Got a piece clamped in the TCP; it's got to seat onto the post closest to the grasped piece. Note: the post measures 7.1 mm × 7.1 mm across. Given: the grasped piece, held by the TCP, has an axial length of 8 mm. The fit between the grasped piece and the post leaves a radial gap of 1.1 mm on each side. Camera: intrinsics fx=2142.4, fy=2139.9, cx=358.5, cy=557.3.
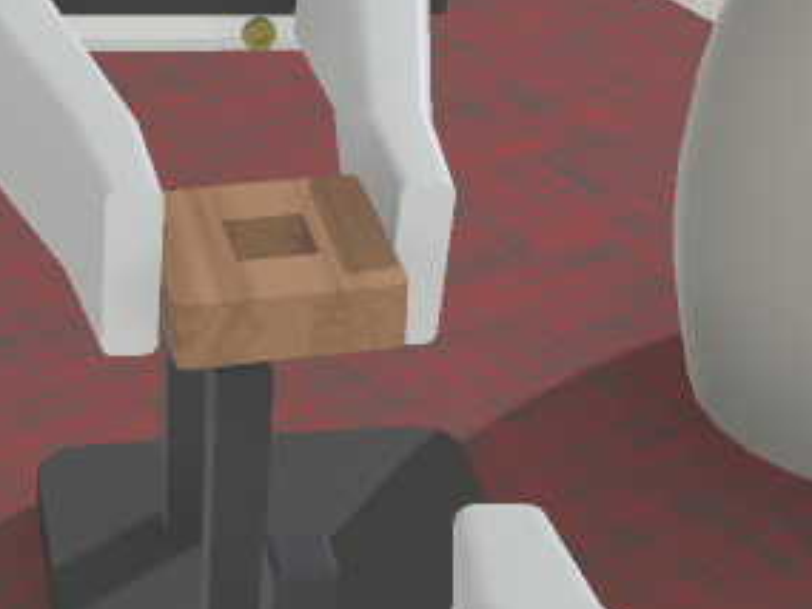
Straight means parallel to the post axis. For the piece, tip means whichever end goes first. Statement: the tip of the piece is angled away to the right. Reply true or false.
true
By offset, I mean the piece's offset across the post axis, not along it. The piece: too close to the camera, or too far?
Too close
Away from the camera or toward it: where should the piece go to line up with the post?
Away from it
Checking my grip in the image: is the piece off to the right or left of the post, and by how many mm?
Right, 3 mm
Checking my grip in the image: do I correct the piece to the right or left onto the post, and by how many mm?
Left, 3 mm
